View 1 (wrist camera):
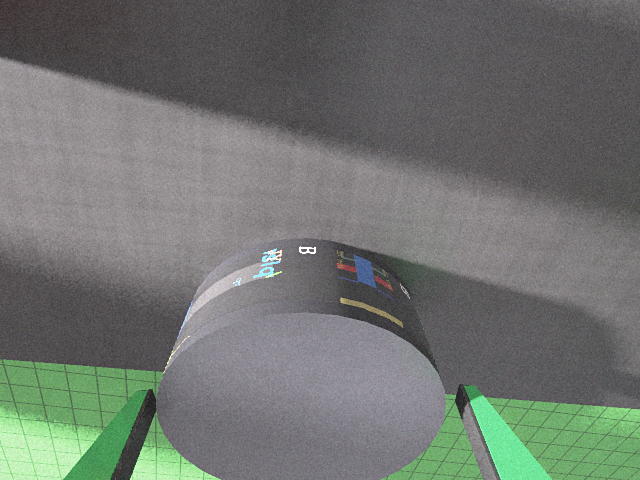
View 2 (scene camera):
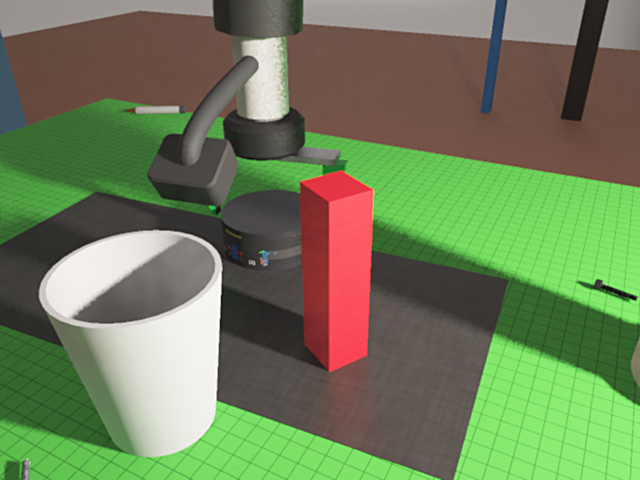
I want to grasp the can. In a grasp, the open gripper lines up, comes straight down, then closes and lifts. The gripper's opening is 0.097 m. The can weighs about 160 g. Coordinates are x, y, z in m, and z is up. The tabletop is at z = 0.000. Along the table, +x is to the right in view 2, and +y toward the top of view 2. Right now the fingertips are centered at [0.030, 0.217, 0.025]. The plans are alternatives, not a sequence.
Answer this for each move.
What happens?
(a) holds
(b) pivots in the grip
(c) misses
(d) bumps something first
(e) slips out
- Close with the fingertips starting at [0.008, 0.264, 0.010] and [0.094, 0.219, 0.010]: e
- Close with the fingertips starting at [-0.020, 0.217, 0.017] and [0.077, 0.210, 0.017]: a
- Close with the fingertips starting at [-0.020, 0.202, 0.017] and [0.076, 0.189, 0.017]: a
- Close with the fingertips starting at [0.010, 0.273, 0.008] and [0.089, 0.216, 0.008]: e
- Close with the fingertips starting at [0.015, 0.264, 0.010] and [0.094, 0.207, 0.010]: e
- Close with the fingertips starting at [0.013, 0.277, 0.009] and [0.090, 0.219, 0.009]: e
